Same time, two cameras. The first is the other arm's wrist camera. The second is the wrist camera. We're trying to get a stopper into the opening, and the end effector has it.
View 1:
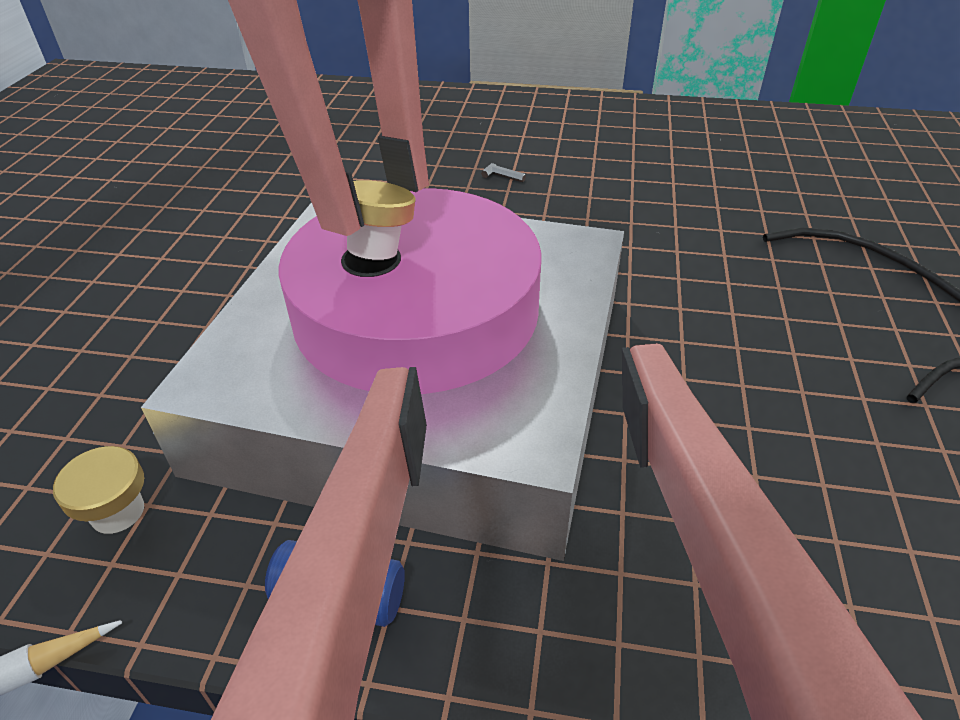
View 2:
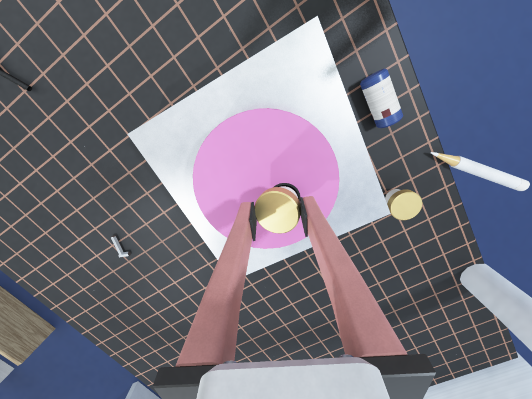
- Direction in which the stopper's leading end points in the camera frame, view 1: [-0.16, 0.86, 0.48]
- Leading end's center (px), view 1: x=372, y=249
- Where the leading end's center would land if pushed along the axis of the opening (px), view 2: x=284, y=197
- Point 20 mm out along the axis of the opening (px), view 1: x=365, y=221
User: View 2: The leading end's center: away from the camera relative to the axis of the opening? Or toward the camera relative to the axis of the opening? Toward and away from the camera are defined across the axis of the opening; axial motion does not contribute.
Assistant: Toward
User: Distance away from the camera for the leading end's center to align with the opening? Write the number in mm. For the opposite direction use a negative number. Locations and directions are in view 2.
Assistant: 2
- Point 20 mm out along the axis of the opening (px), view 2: x=285, y=208
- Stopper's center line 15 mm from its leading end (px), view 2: x=280, y=206
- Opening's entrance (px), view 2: x=284, y=198
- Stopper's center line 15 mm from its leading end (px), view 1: x=374, y=219
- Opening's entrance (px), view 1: x=371, y=257
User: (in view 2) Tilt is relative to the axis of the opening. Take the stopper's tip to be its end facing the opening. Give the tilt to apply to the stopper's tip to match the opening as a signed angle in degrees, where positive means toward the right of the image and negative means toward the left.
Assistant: -16°
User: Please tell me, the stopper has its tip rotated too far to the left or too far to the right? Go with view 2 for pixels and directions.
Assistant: Too far to the right.
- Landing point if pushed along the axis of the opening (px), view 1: x=373, y=258
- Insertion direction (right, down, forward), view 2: [0.02, -0.37, 0.93]
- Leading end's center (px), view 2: x=284, y=199
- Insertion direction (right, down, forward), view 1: [0.01, 0.73, 0.68]
